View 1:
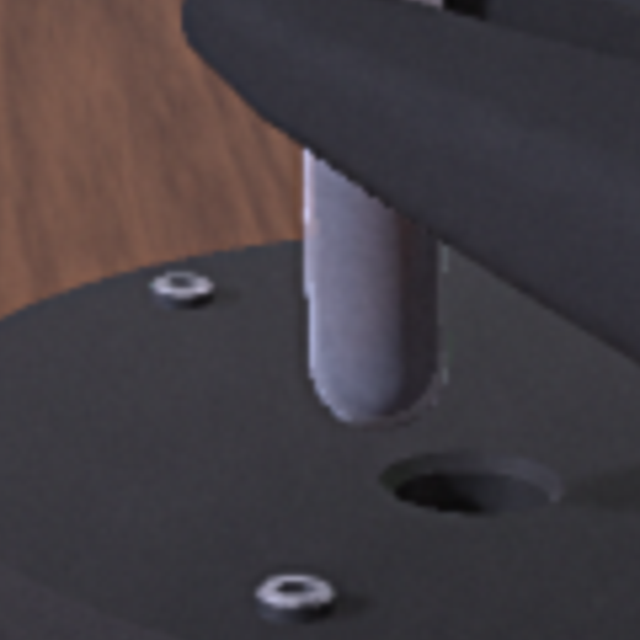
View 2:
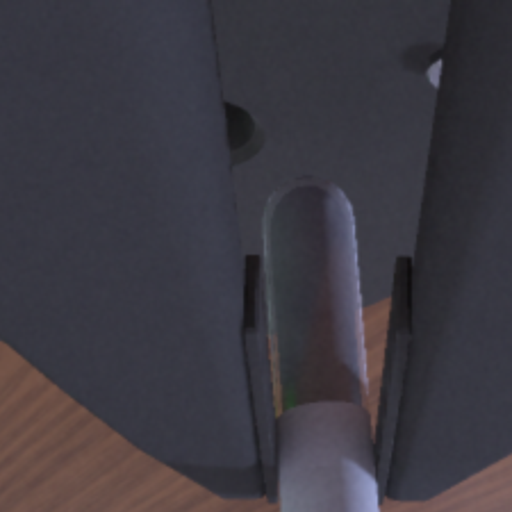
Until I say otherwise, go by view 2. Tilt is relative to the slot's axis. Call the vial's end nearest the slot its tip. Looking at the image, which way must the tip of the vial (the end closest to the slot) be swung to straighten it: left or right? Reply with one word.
right

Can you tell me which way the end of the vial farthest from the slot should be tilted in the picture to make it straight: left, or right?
Left

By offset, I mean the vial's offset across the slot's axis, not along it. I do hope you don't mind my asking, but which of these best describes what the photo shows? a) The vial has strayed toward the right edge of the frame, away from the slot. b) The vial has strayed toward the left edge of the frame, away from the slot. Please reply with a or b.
a

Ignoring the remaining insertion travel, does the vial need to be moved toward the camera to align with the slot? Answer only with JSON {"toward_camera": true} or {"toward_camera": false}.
{"toward_camera": false}

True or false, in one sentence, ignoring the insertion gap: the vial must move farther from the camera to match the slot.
True, it must move farther from the camera.

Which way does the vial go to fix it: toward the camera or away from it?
Away from the camera, 3.5 mm.
